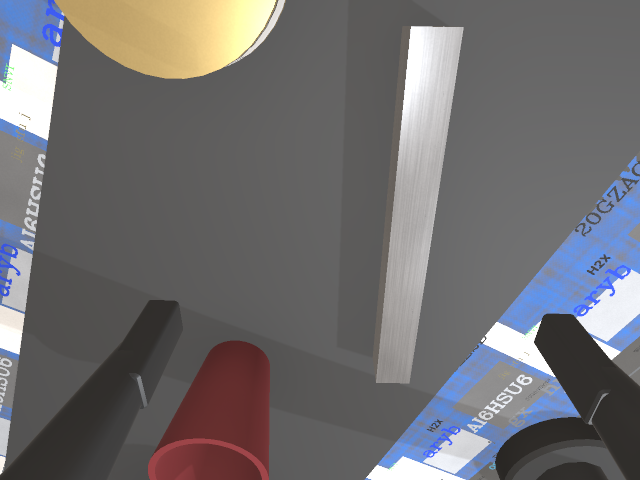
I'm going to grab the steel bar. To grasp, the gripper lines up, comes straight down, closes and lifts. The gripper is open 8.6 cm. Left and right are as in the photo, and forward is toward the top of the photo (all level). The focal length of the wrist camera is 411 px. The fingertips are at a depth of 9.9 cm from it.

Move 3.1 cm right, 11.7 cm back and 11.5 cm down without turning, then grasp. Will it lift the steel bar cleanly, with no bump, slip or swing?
No.

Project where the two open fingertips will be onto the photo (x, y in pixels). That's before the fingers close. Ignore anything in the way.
(320, 348) and (458, 353)

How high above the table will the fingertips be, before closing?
0.7 cm

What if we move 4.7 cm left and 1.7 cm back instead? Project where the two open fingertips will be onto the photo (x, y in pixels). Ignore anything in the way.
(14, 366) and (340, 377)

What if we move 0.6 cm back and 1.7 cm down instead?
(203, 296) and (505, 306)

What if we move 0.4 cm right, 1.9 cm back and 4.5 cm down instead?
(240, 278) and (479, 286)

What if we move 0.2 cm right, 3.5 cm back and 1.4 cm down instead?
(220, 376) and (496, 386)

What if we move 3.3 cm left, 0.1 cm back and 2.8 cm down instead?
(101, 258) and (384, 268)
